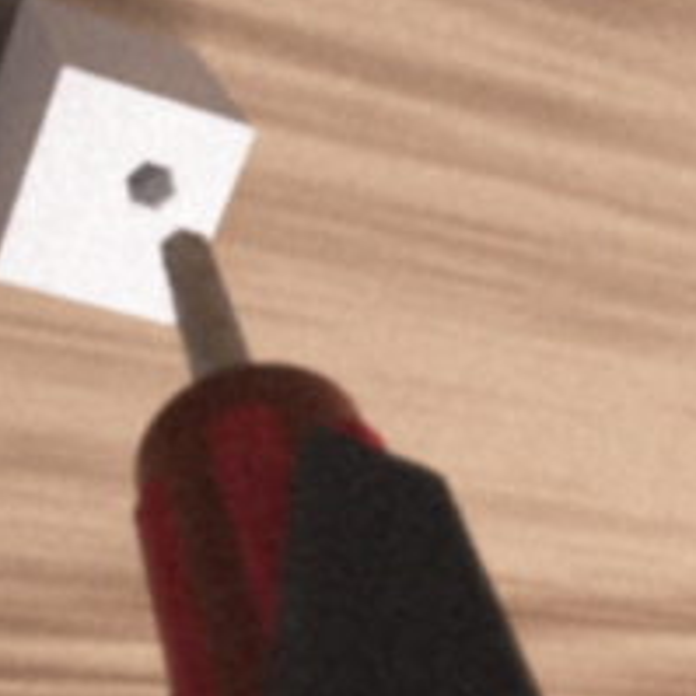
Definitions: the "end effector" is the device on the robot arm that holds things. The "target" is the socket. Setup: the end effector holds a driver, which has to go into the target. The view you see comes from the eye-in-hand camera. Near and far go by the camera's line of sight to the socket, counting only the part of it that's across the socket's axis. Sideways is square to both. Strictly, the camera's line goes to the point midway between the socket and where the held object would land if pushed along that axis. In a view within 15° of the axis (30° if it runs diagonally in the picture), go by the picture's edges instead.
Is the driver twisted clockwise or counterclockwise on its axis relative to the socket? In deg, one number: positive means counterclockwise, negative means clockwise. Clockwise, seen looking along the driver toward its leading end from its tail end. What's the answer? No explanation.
0
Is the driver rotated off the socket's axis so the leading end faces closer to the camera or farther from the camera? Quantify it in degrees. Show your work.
Leading end at [183, 248]
30 mm back along its center line: [237, 415]
If it were straight, that would be at [264, 398]
The difference has a component of 3.5 px farther from the camera
At about 9.69 px/mm, that's 3.5 / 9.69 = 0.4 mm
Its tail end leans asin(0.4 / 30) = 1° that way, so its leading end points closer to the camera
Answer: 1 degree closer
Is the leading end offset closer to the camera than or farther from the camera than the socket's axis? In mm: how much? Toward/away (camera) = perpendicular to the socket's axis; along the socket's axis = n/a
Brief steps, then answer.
Leading end at [183, 248], socket at [149, 186]
Gap along the axis ≈ 25.8 mm
Pushed straight in, it lands at [130, 152]
Its miss has a component of 39.2 px closer to the camera
Scale that way ≈ 8.2 px/mm
Offset = 39.2 / 8.2 = 4.8 mm
Answer: 4.8 mm closer
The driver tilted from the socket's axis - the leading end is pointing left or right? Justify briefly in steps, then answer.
Leading end at [183, 248]
30 mm back along its center line: [237, 415]
If it were straight, that would be at [264, 398]
The difference has a component of 32.1 px left
At about 11.71 px/mm, that's 32.1 / 11.71 = 2.7 mm
Its tail end leans asin(2.7 / 30) = 5° that way, so its leading end points right
Answer: right
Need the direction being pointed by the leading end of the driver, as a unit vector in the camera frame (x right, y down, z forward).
[-0.22, -0.61, 0.76]
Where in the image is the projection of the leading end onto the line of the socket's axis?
[203, 285]
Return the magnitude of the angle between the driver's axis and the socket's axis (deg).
5
